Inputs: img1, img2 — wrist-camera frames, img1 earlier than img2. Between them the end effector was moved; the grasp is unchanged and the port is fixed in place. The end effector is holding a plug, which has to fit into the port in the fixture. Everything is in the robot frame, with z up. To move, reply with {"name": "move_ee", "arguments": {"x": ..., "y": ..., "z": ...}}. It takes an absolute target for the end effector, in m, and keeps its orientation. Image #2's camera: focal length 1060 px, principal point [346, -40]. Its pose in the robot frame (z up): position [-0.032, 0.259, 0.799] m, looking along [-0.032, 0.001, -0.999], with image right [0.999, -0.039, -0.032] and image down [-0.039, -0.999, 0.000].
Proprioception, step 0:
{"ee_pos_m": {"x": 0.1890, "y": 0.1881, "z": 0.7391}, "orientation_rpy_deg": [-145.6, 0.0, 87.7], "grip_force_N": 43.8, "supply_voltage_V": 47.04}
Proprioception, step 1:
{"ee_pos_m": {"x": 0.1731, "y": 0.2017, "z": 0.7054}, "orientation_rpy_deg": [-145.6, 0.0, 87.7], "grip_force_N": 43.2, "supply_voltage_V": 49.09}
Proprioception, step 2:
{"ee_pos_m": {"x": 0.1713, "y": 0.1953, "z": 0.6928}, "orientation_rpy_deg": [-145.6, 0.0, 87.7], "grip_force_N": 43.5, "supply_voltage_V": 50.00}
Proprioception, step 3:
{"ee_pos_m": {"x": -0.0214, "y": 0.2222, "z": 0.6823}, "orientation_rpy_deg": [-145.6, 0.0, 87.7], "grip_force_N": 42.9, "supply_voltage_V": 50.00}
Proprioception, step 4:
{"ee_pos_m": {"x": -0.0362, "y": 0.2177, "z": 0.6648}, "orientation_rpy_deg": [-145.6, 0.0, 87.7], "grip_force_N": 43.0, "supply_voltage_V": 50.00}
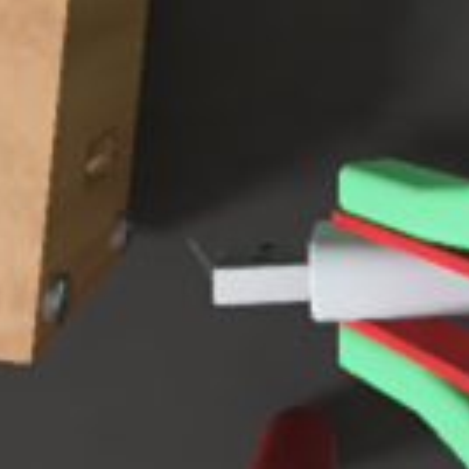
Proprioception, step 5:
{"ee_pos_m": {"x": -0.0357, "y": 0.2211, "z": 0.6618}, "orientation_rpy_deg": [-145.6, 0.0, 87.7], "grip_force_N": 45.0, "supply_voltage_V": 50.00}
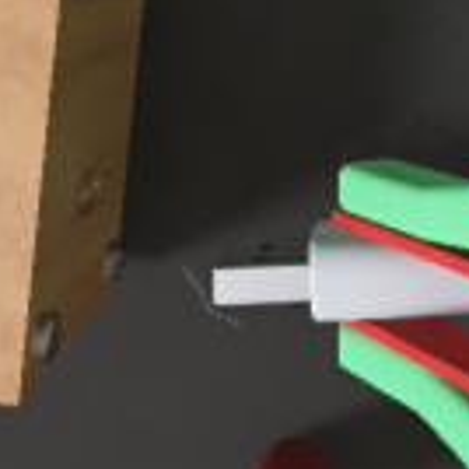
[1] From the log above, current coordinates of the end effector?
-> {"x": -0.0357, "y": 0.2211, "z": 0.6618}
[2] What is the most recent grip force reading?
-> 45.0 N
